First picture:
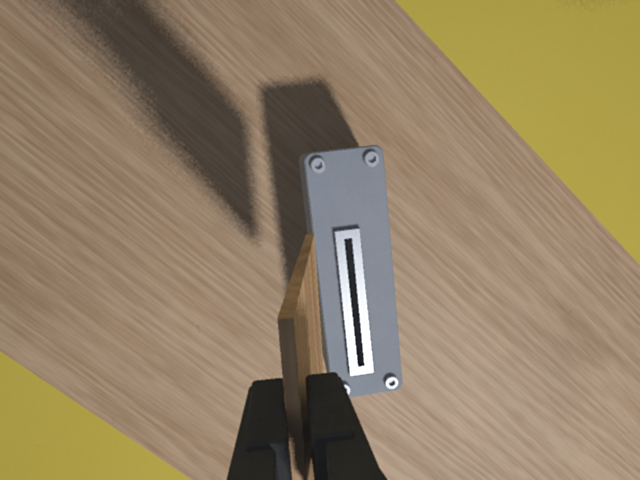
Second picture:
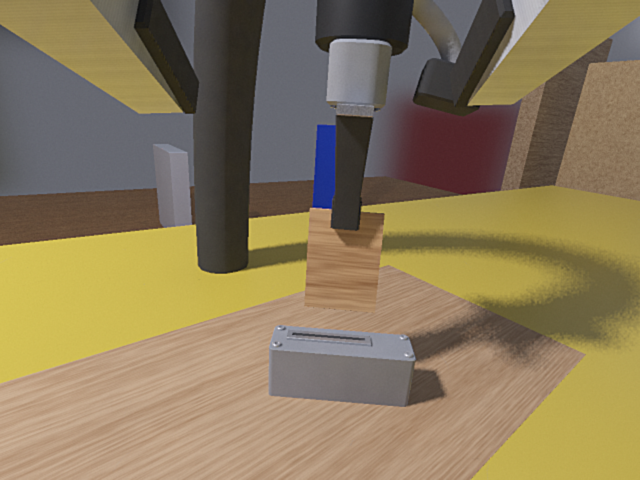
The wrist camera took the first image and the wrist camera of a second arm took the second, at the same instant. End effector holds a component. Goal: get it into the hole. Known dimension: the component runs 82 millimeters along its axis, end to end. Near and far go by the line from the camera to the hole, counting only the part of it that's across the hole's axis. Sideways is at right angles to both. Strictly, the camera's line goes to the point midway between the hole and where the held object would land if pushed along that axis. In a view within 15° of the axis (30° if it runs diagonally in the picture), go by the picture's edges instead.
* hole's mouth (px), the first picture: (354, 304)
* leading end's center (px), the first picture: (315, 307)
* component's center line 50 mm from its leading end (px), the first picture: (307, 372)
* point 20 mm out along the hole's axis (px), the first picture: (364, 322)
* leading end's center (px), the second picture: (339, 309)
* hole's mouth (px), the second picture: (329, 336)
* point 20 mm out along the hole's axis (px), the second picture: (330, 314)
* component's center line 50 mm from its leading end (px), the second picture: (343, 250)
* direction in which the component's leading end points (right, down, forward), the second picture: [-0.06, 0.98, 0.20]
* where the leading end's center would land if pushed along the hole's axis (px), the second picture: (337, 324)
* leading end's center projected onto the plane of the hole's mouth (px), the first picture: (312, 294)
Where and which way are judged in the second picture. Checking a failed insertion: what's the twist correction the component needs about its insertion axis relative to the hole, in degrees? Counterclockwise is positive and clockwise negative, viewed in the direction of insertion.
3°
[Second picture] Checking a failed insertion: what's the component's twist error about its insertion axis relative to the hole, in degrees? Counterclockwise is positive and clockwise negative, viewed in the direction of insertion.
-3°
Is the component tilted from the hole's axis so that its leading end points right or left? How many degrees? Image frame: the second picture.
right, 1°
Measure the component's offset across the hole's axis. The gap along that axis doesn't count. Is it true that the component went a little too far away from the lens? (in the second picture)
Yes
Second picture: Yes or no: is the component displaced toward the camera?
No
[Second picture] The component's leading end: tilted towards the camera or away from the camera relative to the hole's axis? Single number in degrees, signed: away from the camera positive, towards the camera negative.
-8
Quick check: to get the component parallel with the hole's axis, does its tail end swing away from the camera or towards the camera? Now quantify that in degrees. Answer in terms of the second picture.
towards, 8°
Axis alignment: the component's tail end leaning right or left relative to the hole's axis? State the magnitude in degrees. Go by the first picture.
left, 8°
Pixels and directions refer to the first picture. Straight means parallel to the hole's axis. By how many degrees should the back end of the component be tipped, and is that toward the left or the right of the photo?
8°, toward the right.
